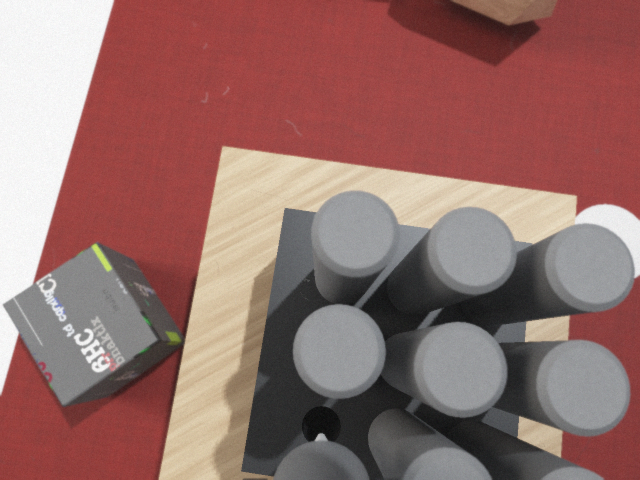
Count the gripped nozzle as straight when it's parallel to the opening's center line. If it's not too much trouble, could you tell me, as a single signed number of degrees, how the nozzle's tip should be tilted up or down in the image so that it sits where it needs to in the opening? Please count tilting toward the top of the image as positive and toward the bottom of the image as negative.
-3°
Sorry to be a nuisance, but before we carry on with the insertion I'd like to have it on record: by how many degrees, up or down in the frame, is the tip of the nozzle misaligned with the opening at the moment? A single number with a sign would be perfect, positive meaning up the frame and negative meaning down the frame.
+3°
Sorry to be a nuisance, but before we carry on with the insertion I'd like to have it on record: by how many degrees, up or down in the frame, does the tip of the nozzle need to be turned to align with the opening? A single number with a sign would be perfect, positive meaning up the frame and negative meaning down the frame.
-3°
